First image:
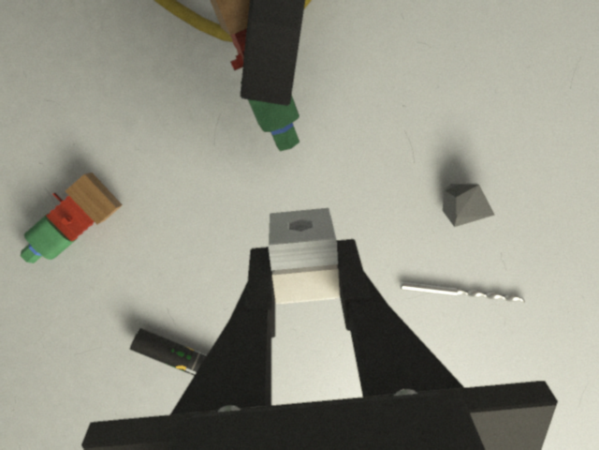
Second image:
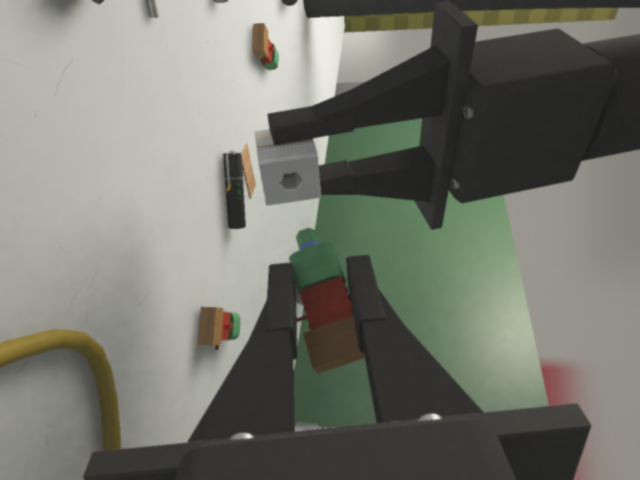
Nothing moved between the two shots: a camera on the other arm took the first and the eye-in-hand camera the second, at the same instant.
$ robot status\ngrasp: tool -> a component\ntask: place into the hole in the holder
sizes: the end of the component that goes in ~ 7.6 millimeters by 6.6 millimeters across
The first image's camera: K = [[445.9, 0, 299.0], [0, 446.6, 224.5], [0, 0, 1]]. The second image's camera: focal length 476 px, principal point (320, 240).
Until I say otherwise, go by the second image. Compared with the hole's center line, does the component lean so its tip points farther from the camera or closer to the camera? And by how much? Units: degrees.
closer, 15.6°
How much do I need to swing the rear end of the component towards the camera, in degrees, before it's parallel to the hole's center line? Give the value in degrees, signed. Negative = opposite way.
15.6
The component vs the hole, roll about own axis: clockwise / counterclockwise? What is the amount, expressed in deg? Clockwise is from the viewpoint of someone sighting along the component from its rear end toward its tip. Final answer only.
counterclockwise, 12.2°
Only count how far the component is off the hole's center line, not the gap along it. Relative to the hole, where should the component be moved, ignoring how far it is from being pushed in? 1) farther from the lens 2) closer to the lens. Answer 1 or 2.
2
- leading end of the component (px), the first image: (288, 145)
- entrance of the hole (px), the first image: (300, 224)
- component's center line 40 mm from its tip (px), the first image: (231, 3)
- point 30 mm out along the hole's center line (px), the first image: (292, 134)
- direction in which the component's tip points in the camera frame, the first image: [0.34, 0.78, 0.53]
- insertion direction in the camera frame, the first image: [0.08, 0.88, 0.46]
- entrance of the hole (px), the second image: (291, 181)
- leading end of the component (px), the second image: (305, 233)
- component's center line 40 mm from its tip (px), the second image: (339, 343)
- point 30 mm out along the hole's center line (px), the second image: (301, 236)
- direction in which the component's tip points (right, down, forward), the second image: [-0.27, -0.84, 0.48]
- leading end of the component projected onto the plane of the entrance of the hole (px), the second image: (295, 184)
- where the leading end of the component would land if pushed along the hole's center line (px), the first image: (296, 227)
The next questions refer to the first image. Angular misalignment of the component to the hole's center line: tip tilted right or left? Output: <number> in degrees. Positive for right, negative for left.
15.3
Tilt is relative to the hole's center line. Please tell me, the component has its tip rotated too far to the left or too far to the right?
Too far to the right.
